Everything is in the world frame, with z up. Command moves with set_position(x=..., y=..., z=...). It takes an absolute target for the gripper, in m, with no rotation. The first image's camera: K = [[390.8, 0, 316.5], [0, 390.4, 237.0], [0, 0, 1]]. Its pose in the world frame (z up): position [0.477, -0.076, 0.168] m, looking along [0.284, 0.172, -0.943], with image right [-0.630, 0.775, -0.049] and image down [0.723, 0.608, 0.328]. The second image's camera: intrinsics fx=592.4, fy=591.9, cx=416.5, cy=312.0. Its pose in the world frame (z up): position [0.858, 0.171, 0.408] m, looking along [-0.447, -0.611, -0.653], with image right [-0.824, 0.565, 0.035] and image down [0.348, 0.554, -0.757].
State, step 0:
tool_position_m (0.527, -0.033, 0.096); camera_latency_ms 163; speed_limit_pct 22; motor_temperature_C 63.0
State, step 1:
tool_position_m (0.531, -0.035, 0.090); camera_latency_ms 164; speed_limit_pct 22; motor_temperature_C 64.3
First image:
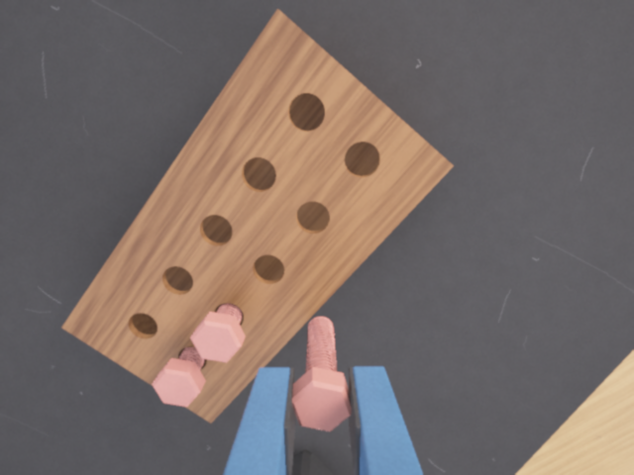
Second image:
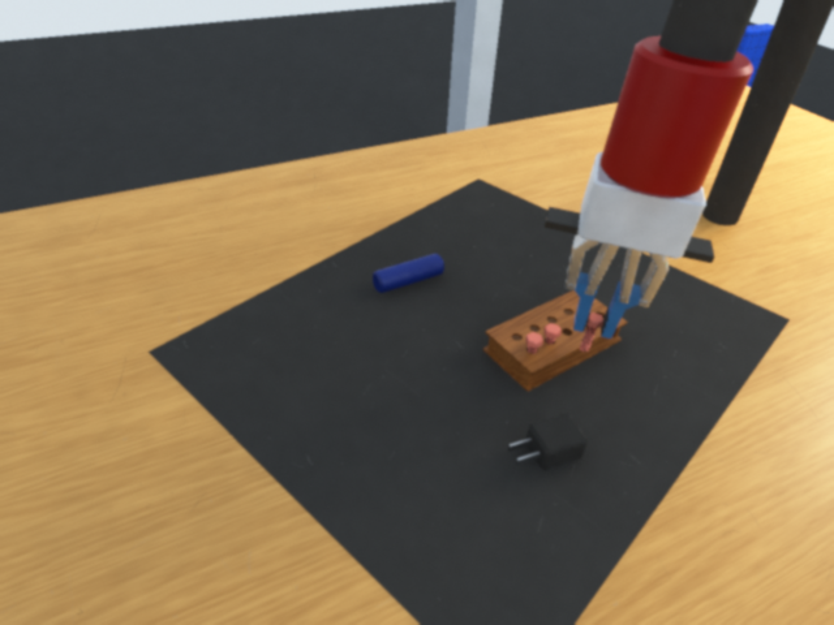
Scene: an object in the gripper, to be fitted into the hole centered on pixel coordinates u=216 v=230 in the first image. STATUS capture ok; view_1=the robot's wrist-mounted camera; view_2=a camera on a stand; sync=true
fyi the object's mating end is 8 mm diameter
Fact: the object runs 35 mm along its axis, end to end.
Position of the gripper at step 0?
(0.527, -0.033, 0.096)
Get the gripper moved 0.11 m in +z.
set_position(x=0.531, y=-0.035, z=0.200)
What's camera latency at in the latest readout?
164 ms
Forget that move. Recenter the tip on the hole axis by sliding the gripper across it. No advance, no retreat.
set_position(x=0.527, y=-0.078, z=0.090)
